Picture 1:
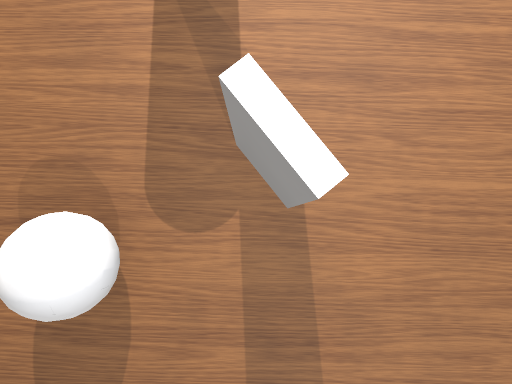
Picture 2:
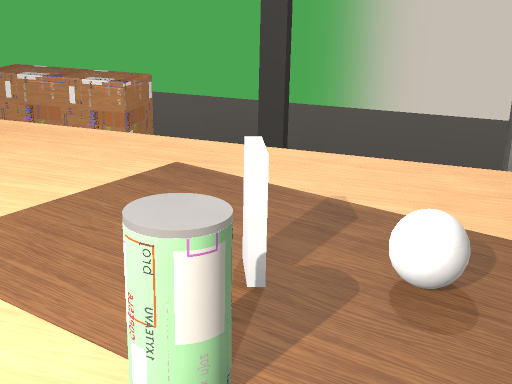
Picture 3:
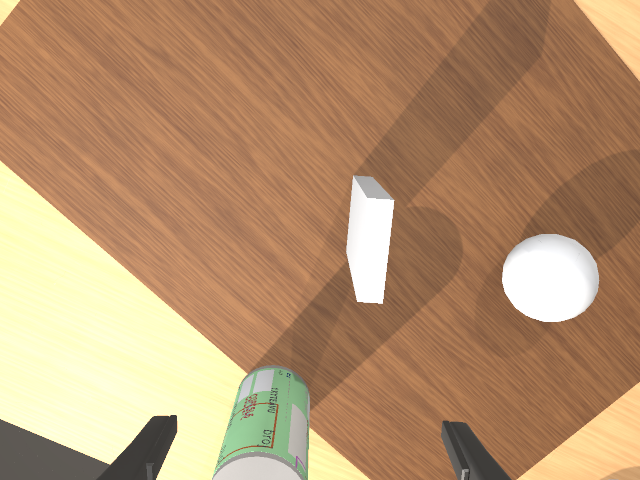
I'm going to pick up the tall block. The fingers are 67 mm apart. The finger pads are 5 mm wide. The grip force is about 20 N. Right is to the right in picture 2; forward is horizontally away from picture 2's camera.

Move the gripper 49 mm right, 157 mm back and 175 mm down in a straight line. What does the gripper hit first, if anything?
The can
